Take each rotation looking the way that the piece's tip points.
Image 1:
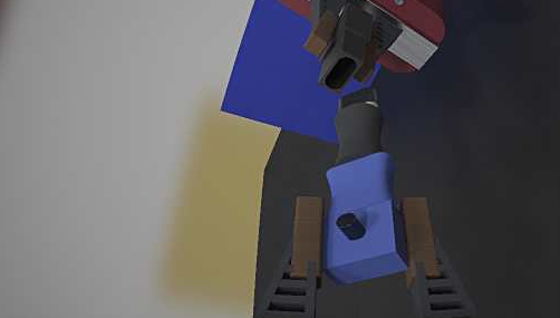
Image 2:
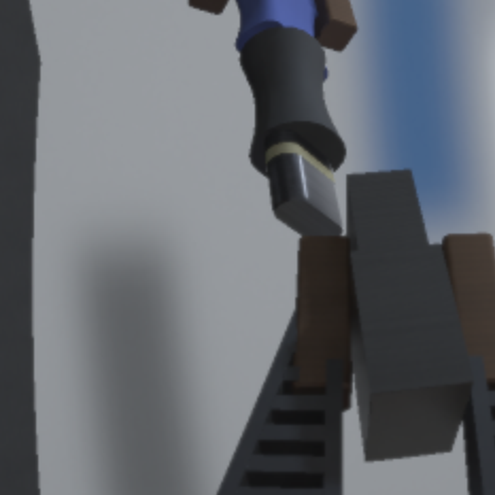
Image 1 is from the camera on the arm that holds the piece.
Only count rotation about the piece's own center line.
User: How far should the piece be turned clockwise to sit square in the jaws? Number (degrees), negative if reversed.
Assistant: 27
